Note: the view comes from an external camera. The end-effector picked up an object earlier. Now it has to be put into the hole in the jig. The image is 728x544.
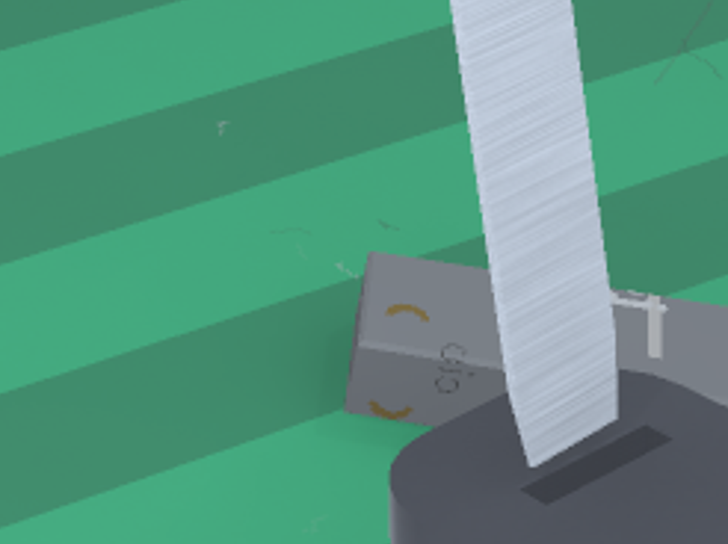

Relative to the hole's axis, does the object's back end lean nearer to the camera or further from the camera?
further
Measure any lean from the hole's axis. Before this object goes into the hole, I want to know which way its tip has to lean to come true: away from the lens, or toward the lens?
Away from the lens
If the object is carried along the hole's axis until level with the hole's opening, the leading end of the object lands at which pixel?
x=573, y=460
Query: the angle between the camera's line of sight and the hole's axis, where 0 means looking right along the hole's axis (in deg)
57
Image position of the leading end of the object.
x=573, y=442
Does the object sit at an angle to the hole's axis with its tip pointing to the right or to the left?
right
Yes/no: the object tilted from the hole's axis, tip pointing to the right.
yes
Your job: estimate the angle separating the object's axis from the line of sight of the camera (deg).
66
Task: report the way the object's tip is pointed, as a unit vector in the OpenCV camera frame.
[0.22, 0.92, 0.33]
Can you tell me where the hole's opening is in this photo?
x=597, y=461
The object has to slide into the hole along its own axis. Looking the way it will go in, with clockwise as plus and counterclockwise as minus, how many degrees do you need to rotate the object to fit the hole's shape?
+6°
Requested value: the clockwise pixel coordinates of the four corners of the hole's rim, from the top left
x=519, y=487, x=645, y=422, x=673, y=437, x=547, y=503
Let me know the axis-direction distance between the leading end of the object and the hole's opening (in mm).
2
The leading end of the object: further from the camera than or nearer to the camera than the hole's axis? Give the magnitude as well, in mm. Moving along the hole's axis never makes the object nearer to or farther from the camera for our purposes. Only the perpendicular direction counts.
0 mm
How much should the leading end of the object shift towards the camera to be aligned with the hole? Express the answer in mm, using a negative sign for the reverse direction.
0
